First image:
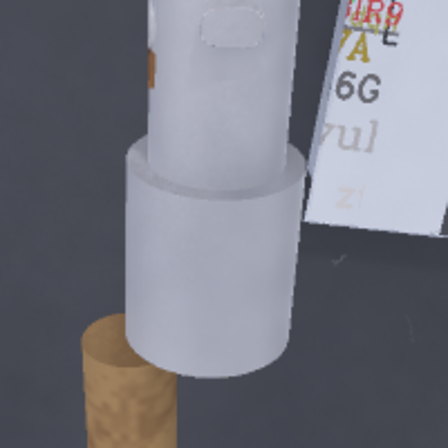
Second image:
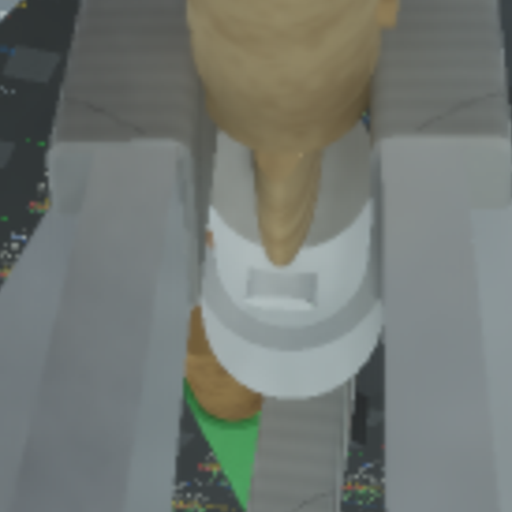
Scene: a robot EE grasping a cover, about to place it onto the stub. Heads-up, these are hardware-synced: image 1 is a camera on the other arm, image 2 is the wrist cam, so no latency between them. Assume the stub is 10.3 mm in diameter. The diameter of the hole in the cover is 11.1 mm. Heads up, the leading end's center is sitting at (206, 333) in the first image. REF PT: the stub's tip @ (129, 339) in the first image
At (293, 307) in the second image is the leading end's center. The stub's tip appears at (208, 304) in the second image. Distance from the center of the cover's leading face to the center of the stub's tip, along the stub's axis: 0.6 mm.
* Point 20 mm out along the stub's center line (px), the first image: (124, 171)
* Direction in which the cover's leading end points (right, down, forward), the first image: [-0.04, 0.80, 0.60]
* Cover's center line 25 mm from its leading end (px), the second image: (291, 236)
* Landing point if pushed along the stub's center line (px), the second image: (294, 309)
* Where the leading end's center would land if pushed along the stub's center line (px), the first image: (206, 337)
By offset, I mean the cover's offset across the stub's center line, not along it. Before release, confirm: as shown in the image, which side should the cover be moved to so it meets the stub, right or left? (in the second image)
Left
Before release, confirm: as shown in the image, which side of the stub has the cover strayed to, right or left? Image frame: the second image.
Right
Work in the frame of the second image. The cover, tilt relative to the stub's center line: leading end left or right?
Left
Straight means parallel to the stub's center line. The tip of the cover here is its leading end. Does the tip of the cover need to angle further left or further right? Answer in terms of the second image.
Further right
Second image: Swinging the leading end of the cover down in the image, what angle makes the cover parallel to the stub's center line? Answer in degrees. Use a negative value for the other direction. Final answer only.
-2.1
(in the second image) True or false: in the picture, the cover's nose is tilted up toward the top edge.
False
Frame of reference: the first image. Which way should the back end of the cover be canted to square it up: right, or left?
It should be canted left.
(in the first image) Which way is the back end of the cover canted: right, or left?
It's canted right.
